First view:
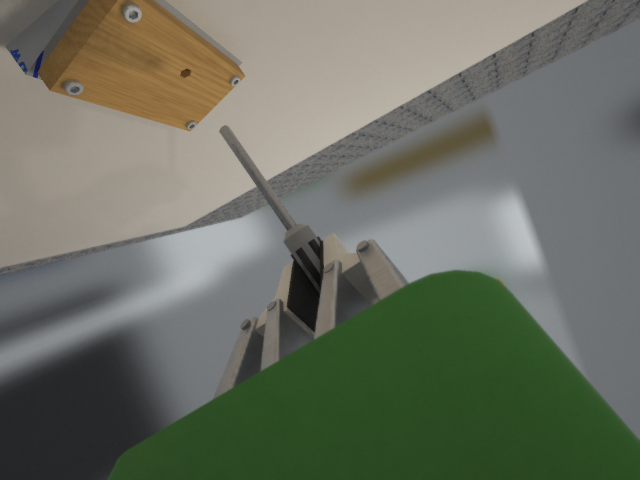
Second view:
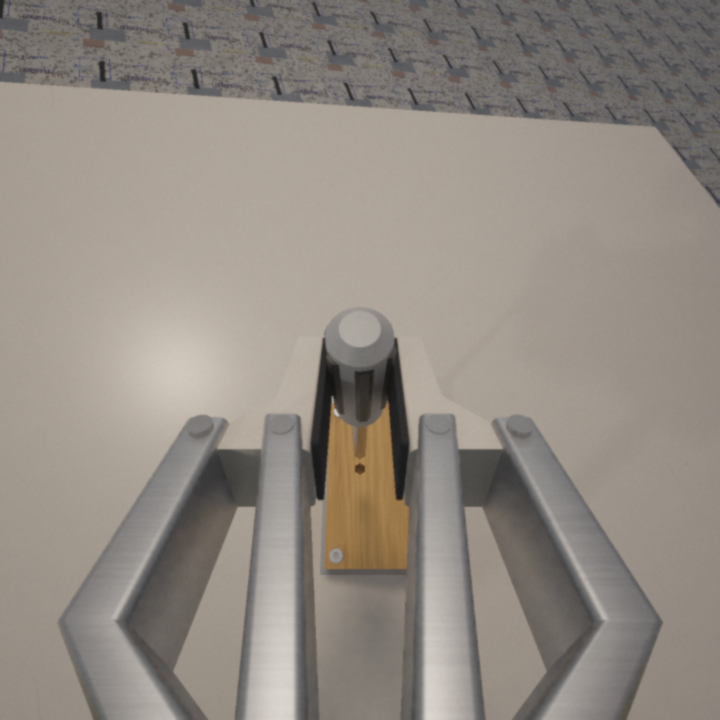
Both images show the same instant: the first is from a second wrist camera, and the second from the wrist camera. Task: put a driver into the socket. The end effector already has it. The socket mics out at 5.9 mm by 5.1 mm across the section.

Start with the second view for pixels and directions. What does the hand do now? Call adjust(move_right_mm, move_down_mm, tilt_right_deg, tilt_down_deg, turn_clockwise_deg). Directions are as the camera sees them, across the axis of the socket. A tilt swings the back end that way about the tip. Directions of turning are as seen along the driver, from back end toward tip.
adjust(0.0, -0.1, 0, 0, 0)
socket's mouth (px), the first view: [185, 73]
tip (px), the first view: [223, 128]
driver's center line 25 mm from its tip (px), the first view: [252, 170]
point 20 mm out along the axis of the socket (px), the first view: [208, 106]
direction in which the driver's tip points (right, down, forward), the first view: [-0.57, -0.82, 0.04]
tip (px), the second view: [359, 453]
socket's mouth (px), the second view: [360, 468]
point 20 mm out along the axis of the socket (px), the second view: [359, 459]
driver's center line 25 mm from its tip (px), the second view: [359, 437]
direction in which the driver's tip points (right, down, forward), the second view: [0.00, 0.45, 0.89]
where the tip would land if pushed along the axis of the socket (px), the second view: [360, 469]
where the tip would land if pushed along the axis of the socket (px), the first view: [185, 73]
